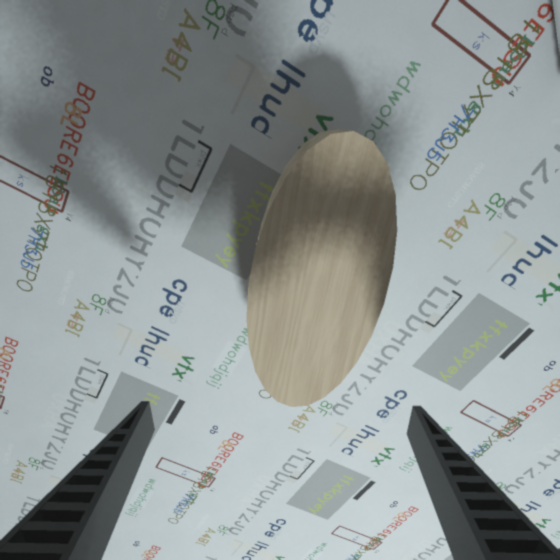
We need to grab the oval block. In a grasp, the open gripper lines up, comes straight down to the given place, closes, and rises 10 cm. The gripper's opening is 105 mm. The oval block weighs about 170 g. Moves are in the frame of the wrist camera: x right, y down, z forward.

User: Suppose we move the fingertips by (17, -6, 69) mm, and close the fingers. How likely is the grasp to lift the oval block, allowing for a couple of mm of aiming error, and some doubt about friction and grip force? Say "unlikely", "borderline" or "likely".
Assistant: borderline
